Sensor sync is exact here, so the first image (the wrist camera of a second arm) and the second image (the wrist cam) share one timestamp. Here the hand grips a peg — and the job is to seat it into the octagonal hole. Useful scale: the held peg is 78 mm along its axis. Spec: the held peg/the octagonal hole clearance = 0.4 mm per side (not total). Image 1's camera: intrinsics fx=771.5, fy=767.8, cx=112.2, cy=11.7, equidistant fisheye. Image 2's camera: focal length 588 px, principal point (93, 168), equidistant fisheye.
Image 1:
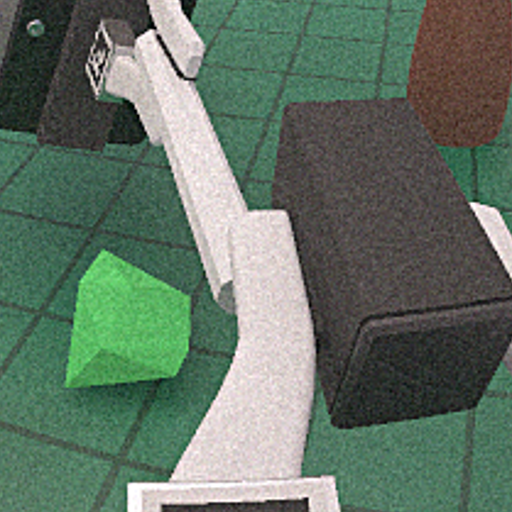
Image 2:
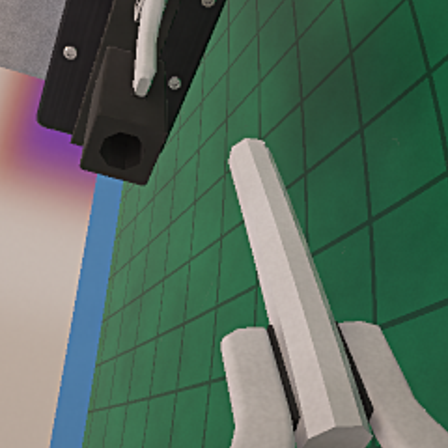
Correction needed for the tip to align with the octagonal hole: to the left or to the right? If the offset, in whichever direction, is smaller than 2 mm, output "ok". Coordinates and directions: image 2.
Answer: Left
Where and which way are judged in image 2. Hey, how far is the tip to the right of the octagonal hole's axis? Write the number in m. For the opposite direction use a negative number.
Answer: 0.0300
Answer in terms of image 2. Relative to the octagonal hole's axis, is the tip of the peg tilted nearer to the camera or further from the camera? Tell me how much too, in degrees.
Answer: 6.1 degrees further
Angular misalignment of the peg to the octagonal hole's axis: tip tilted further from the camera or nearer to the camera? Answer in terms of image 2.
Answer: Further
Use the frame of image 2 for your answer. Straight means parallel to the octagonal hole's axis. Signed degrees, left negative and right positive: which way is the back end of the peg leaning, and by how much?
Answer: +2.6°
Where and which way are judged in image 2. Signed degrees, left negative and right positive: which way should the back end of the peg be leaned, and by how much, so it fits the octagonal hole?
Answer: -2.6°
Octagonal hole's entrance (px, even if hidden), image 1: (338, 152)
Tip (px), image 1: (247, 292)
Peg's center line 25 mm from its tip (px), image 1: (209, 192)
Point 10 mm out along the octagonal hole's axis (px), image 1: (320, 110)
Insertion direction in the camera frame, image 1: [0.02, 0.45, -0.89]
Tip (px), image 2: (249, 157)
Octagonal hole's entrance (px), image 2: (122, 151)
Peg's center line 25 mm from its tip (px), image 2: (270, 218)
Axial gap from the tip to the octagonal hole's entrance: 0.0015 m
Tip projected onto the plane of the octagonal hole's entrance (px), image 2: (248, 153)
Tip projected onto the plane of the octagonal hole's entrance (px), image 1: (249, 299)
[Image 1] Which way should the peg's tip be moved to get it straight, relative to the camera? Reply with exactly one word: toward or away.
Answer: toward
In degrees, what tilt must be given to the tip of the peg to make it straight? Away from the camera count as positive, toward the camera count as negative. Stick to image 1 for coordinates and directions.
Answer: -2.3°
